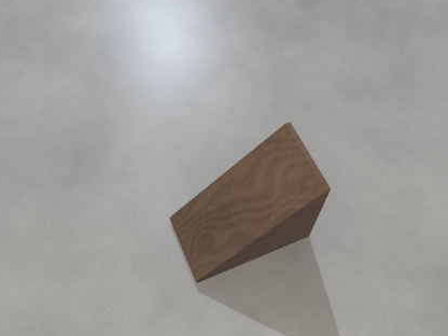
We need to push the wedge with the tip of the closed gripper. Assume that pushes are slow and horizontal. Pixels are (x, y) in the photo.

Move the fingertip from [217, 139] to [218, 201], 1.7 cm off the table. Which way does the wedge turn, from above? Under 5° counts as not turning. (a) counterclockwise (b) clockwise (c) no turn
a
